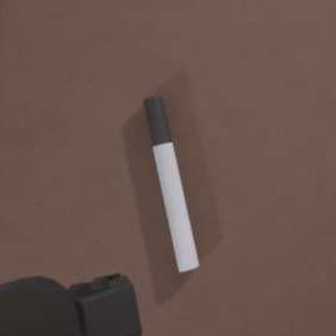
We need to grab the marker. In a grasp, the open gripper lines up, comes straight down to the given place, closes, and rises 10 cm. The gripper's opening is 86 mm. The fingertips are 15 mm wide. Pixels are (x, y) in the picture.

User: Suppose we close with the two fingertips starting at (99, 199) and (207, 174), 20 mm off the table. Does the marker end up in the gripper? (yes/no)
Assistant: no
